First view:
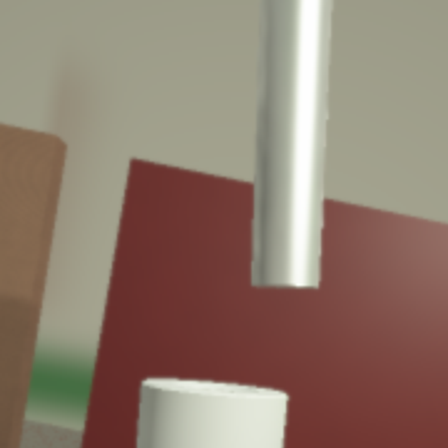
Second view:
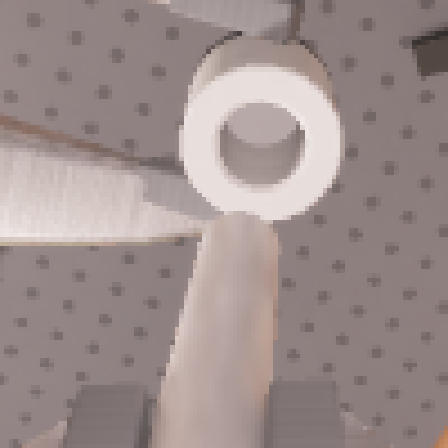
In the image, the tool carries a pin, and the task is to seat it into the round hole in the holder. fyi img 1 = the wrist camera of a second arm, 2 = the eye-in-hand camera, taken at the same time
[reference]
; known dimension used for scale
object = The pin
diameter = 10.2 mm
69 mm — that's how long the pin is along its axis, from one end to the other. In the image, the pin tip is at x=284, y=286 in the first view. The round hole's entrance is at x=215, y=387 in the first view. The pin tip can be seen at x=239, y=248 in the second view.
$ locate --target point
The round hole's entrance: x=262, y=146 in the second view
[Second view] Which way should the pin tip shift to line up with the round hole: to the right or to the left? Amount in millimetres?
right, 3 mm
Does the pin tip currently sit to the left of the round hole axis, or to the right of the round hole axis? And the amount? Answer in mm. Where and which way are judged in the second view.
left, 3 mm
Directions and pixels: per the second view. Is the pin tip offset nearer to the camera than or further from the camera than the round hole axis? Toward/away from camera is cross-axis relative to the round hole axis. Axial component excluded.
further
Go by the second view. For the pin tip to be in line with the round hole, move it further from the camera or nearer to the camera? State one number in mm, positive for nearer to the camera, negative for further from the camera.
+9
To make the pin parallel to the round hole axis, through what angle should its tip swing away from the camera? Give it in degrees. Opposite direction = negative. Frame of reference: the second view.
-4
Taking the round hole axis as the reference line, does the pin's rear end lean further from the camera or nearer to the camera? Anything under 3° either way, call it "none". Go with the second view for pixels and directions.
nearer
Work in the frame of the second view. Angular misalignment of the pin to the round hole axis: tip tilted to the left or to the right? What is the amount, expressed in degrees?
right, 2°
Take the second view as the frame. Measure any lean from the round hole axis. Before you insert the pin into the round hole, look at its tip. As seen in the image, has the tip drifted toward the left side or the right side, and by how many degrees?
The right side, 2 degrees
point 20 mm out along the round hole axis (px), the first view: x=226, y=255
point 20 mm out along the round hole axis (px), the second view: x=262, y=195
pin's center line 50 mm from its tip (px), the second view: x=212, y=422
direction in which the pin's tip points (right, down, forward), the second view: [-0.01, -0.36, 0.93]
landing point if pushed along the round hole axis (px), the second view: x=241, y=205
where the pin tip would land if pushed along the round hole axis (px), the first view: x=274, y=393
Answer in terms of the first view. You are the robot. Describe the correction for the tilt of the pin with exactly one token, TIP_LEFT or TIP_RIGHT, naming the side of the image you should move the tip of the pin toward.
TIP_LEFT
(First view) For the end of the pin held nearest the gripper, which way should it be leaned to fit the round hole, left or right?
right
